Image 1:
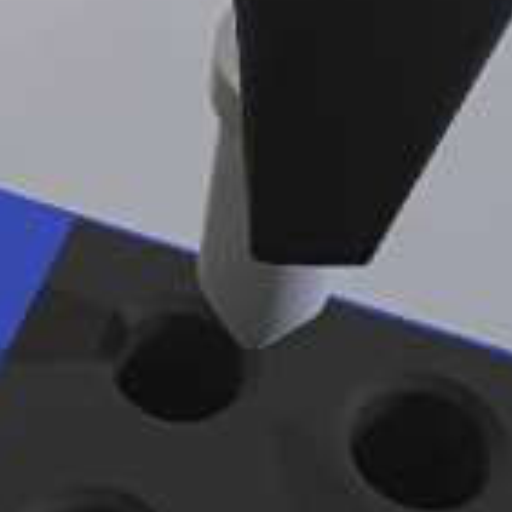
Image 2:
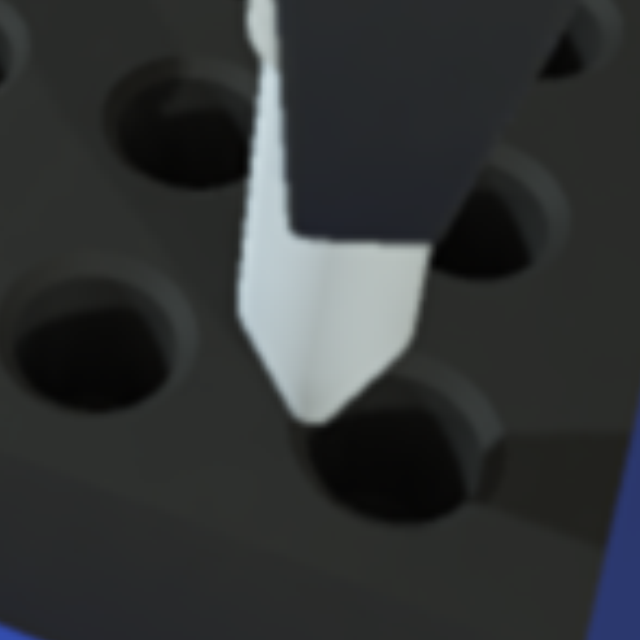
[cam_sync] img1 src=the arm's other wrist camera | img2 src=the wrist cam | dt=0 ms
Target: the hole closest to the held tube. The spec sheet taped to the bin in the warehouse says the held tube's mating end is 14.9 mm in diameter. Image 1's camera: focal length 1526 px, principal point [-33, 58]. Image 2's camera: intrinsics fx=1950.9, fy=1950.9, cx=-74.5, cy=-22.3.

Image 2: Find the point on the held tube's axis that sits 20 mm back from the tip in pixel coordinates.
[333, 254]
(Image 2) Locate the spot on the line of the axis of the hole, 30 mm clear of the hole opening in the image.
[448, 230]
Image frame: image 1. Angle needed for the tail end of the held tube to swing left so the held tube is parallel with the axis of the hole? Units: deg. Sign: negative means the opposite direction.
1.3
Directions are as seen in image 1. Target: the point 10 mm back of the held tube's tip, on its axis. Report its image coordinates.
[260, 290]
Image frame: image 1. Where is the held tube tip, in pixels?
[250, 336]
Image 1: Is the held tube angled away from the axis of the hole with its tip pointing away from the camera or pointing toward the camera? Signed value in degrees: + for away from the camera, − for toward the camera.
4.5
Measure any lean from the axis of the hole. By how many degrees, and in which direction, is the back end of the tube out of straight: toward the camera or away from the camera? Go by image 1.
4.5°, toward the camera
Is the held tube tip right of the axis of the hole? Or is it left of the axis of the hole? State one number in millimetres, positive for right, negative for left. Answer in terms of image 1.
8.1
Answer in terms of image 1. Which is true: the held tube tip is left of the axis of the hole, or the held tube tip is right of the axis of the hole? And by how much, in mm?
right, 8.1 mm
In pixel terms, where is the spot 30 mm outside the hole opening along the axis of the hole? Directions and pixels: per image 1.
[196, 195]
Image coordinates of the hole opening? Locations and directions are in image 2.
[396, 436]
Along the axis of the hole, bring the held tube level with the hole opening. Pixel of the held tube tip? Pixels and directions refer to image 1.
[247, 358]
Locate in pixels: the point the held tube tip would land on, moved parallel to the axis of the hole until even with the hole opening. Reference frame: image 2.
[305, 434]
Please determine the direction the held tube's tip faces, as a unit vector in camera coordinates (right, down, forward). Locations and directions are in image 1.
[0.03, 0.66, 0.75]
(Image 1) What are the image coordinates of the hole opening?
[178, 357]
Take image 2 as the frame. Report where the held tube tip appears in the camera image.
[311, 406]
